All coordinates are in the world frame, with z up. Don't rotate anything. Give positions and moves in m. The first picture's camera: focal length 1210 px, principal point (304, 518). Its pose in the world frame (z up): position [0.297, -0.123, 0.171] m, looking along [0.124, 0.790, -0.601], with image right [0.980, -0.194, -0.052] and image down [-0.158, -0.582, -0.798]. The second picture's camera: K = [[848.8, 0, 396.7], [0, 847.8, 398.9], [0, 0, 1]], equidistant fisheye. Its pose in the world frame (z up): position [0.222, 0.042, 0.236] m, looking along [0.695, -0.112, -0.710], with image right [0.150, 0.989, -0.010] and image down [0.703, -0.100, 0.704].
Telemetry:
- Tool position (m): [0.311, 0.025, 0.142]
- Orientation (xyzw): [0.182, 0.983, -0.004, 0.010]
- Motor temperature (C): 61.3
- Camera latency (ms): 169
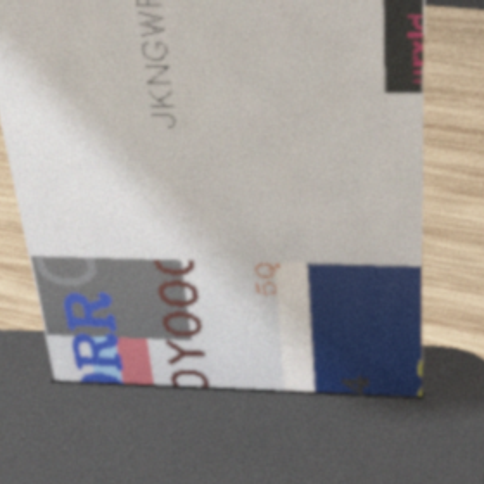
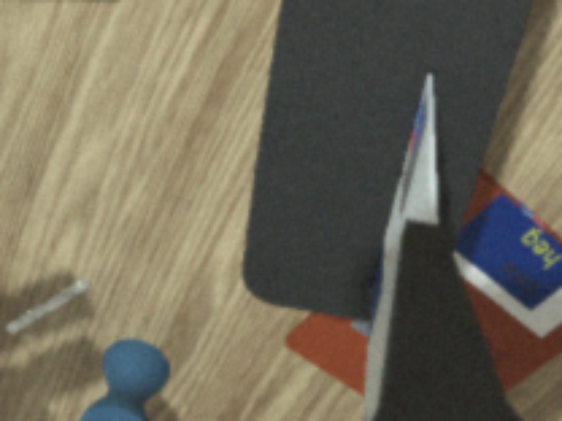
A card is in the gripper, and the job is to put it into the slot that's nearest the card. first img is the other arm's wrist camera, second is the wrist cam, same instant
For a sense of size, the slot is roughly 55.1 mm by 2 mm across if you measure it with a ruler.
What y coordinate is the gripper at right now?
0.025
